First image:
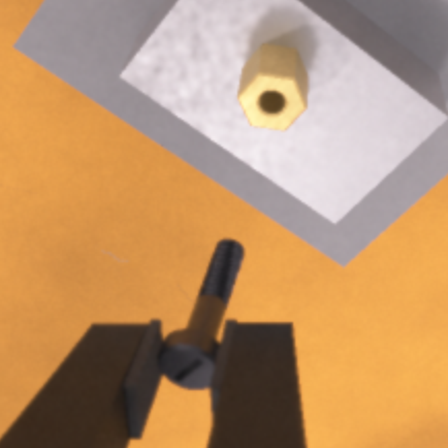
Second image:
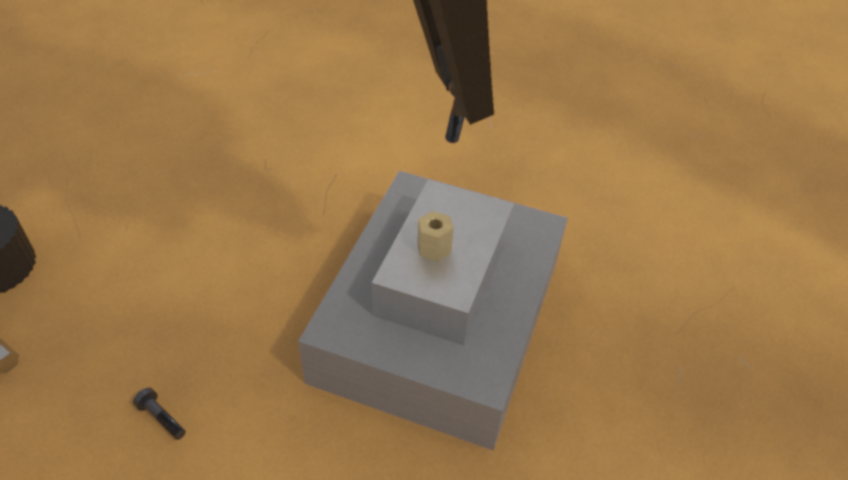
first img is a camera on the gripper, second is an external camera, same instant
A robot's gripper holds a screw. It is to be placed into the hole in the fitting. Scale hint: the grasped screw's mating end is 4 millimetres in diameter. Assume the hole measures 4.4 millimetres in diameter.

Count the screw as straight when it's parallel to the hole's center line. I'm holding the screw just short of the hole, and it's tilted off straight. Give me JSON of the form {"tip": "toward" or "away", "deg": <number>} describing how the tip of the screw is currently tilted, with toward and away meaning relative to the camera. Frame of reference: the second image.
{"tip": "away", "deg": 6}
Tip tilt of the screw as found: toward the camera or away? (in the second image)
As found, the tip is tilted 6° away from the camera.
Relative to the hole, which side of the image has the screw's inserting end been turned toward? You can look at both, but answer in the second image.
Left
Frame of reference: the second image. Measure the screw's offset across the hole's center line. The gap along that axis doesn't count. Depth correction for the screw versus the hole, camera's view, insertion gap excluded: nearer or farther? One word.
farther
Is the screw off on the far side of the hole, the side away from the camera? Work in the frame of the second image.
No
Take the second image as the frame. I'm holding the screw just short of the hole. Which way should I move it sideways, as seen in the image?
Left.
